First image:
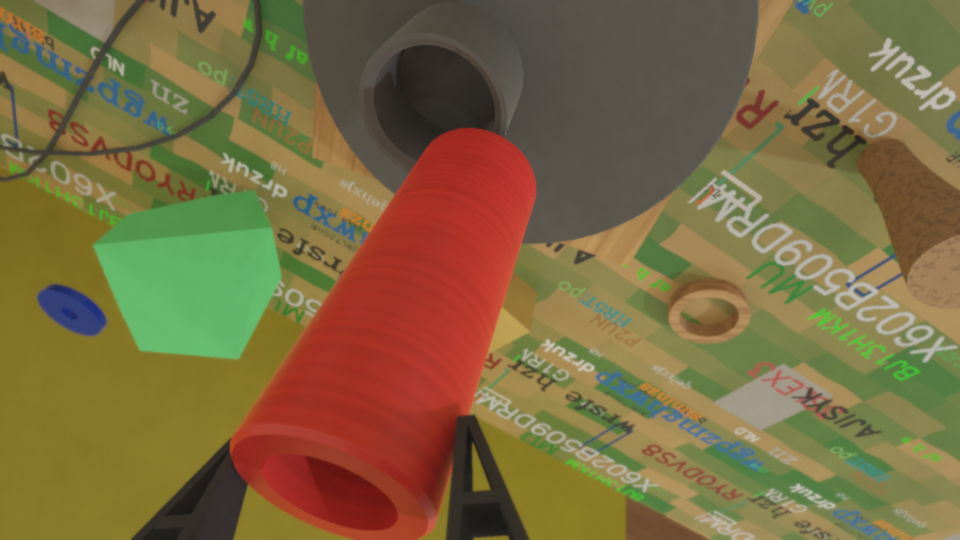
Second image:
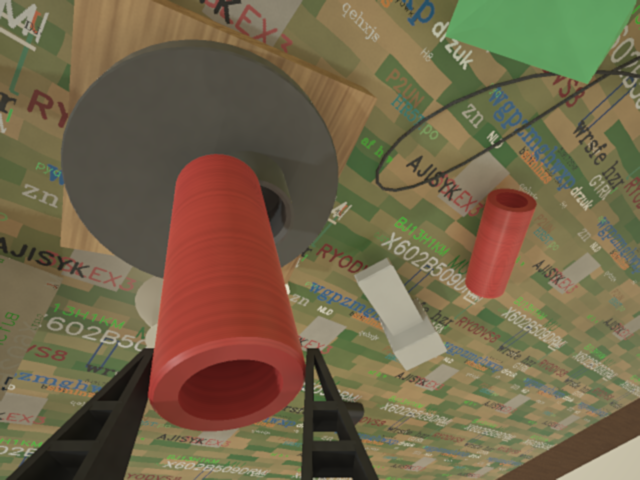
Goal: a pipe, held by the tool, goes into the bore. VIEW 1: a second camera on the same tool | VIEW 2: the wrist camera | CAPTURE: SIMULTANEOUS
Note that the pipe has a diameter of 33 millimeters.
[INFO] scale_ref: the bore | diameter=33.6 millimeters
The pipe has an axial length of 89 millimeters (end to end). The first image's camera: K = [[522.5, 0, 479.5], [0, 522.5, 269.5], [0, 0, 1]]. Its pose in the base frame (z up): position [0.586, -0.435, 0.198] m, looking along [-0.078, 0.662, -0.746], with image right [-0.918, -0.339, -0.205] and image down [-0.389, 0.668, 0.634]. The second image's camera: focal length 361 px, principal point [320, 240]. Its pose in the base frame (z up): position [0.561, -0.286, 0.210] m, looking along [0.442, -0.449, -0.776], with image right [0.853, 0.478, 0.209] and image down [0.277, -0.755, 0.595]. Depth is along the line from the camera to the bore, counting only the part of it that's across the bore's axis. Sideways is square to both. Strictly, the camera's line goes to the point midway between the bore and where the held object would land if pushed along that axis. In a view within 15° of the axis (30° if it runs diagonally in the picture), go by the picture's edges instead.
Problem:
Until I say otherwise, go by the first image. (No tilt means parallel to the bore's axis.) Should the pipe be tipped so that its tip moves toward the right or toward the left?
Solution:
Its tip should move toward the left.
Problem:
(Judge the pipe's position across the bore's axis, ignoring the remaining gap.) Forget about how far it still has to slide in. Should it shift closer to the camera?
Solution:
Yes
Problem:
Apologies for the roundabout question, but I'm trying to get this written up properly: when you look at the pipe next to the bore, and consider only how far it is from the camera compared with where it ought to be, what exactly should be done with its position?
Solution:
Move it closer to the camera
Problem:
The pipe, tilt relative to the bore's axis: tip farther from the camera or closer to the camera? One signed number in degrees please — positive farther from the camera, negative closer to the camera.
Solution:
-2
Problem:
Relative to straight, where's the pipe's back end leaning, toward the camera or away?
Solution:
It's leaning away from the camera.
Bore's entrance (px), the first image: [431, 113]
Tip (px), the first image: [476, 184]
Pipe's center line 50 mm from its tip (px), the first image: [415, 312]
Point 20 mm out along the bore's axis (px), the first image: [408, 148]
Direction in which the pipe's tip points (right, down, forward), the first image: [0.24, -0.64, 0.73]
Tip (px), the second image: [219, 192]
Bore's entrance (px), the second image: [250, 219]
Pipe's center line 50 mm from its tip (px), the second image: [224, 273]
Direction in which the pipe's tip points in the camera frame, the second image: [-0.25, -0.58, 0.78]
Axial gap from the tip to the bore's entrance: 6.0 mm
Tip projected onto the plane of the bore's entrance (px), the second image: [219, 185]
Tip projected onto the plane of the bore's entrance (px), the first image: [480, 173]
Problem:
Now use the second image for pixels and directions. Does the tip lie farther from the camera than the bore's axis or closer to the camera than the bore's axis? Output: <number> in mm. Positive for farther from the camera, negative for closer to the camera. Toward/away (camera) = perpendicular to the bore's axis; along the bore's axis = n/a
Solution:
-17.4
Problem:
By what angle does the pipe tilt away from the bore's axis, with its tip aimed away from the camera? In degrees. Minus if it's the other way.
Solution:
1
